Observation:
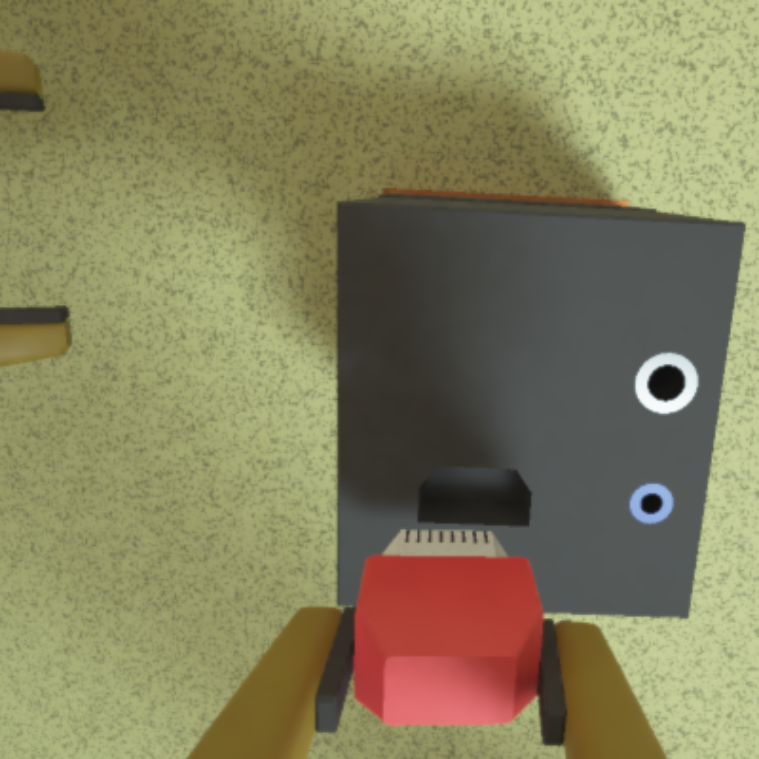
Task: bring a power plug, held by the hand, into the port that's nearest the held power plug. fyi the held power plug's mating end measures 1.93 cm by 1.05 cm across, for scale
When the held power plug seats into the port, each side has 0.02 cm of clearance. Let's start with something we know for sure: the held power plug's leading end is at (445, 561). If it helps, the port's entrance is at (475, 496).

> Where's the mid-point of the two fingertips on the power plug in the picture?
(448, 626)

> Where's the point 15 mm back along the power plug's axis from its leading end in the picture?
(447, 622)

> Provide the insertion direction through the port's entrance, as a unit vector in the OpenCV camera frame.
[-0.02, -0.23, 0.97]

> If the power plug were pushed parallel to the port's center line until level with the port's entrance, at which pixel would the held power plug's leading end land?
(447, 514)

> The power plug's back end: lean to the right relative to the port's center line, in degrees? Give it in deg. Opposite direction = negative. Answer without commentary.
3

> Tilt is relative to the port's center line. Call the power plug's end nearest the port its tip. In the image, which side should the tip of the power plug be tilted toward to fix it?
Right

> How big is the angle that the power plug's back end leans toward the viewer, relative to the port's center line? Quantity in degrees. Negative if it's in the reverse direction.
2

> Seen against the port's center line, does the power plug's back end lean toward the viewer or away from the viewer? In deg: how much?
2 degrees toward

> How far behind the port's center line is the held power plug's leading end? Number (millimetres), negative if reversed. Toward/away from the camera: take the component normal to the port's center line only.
3.5

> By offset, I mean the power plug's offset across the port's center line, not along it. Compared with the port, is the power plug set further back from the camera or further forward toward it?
Further back

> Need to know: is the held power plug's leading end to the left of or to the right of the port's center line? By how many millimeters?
4.7 mm left
